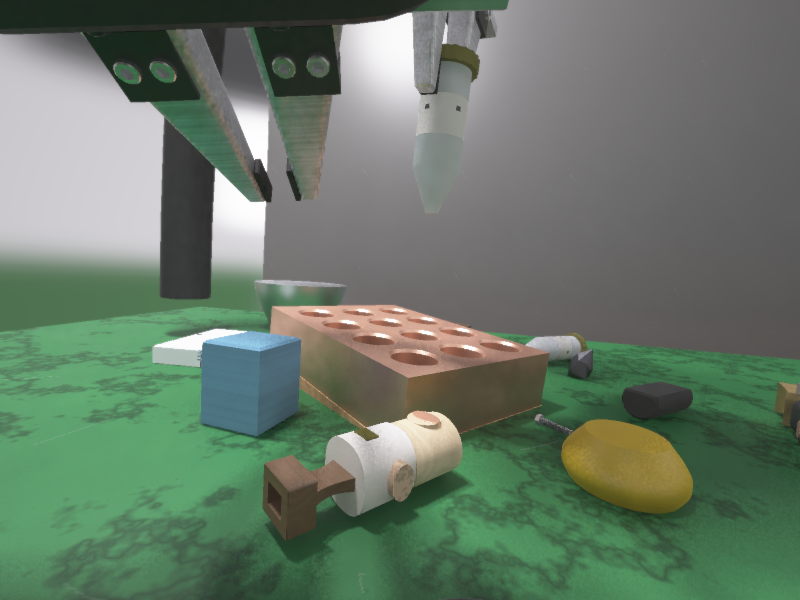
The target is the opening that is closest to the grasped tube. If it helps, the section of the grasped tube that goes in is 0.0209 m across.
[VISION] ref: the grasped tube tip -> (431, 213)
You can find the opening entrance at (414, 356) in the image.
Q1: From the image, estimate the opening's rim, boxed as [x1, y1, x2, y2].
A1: [390, 349, 438, 364]

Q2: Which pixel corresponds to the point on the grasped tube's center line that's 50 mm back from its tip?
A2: (444, 95)

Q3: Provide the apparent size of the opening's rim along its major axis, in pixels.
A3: 49 px

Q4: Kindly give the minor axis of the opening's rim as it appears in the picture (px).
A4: 14 px

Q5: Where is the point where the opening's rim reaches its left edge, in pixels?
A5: (390, 353)

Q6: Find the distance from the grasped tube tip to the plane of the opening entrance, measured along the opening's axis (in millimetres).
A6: 66 mm

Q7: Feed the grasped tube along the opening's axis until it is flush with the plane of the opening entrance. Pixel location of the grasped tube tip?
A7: (413, 354)

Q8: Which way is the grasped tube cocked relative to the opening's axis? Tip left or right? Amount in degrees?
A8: 0 deg

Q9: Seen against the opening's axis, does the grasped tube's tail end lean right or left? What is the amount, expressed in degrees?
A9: 0 deg

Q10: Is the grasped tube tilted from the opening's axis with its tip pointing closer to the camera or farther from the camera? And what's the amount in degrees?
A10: 0 deg
